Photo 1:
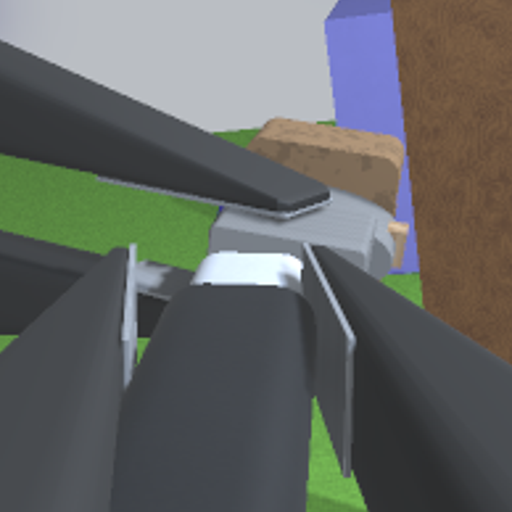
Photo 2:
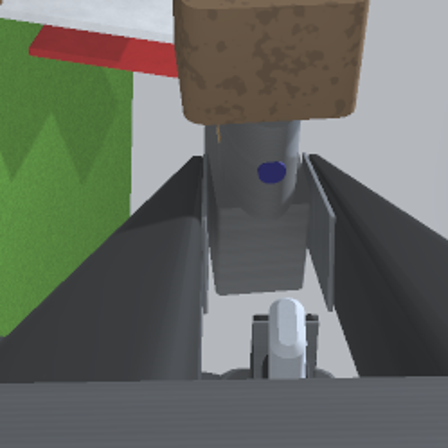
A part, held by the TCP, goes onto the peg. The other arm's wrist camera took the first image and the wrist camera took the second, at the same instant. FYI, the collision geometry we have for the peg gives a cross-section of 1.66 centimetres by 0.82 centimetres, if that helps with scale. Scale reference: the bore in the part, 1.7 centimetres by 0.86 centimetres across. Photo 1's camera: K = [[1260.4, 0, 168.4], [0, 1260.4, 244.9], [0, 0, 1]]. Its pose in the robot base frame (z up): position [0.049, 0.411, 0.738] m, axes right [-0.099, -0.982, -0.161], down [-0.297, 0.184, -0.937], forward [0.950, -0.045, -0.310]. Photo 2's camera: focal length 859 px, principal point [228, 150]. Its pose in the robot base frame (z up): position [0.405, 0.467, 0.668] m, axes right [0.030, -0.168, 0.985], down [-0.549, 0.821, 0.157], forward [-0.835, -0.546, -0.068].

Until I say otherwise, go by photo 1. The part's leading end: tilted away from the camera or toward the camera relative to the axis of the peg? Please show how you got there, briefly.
Leading end at [280, 287]
50 mm back along its center line: [316, 211]
If it were straight, that would be at [292, 222]
The difference has a component of 16.1 px toward the camera
At about 4.81 px/mm, that's 16.1 / 4.81 = 3.3 mm
Its back end leans asin(3.3 / 50) = 4° that way, so its leading end points away from the camera
Answer: Away
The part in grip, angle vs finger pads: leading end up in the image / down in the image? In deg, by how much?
Down, 1°
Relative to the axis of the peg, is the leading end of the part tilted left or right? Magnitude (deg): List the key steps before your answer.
Leading end at [280, 287]
50 mm back along its center line: [316, 211]
If it were straight, that would be at [292, 222]
The difference has a component of 20.6 px right
At about 4.95 px/mm, that's 20.6 / 4.95 = 4.2 mm
Its back end leans asin(4.2 / 50) = 5° that way, so its leading end points left
Answer: Left, 5°
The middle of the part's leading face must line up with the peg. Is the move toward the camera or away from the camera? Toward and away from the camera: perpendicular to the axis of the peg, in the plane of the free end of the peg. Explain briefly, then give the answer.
Photo 1: leading end at [280, 287], peg at [252, 276]
Photo 2: leading end at [251, 247], peg at [287, 321]
Let g be the gap along the axis, d the offset away from photo 1's camera, and s the offset to the right in photo 1
s ≈ 4.7 mm
In photo 1 it looks -0.6 mm out along the axis: 0.27 g - 0.96 d + 0.04 s = -0.6
In photo 2 it looks 15.0 mm out along the axis: 0.58 g - 0.2 d + 0.79 s = 15.0
Solving: g = 21.9 mm, d = 7.0 mm
Answer: Toward
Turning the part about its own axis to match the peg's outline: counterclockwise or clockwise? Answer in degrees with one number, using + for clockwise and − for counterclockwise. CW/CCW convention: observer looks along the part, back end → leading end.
8
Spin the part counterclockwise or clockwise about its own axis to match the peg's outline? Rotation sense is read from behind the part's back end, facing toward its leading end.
Clockwise
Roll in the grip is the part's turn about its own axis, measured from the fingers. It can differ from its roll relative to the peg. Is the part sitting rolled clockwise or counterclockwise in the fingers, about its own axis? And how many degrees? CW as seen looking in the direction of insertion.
Counterclockwise, 6°
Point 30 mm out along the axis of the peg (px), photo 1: [264, 230]
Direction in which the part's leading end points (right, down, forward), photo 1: [-0.23, 0.28, -0.93]
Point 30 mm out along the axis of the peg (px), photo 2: [289, 234]
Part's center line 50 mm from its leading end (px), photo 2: [261, 42]
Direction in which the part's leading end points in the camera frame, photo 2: [-0.02, 0.79, 0.61]
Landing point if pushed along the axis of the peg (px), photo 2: [252, 310]
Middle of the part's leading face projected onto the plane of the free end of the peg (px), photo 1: [273, 327]
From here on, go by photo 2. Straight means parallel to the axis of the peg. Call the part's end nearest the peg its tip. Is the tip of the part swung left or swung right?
It's swung left.
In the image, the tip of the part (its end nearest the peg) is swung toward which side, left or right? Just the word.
left
